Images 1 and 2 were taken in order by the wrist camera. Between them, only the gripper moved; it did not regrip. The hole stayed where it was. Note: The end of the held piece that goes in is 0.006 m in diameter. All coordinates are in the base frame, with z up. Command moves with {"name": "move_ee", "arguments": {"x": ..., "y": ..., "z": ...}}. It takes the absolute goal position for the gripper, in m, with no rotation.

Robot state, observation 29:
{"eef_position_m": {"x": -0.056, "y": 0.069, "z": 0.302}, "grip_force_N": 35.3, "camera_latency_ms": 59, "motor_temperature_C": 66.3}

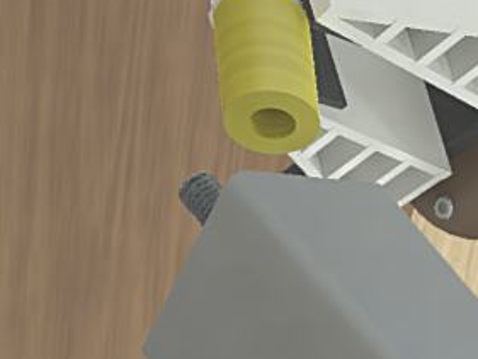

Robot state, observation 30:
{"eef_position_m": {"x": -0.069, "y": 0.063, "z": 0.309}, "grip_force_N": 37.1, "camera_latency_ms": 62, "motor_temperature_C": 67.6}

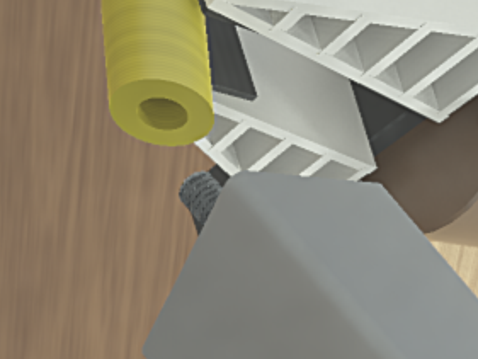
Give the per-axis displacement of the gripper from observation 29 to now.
{"x": -0.013, "y": -0.006, "z": 0.007}

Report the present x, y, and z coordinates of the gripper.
{"x": -0.069, "y": 0.063, "z": 0.309}

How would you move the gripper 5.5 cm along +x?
{"name": "move_ee", "arguments": {"x": -0.014, "y": 0.063, "z": 0.309}}
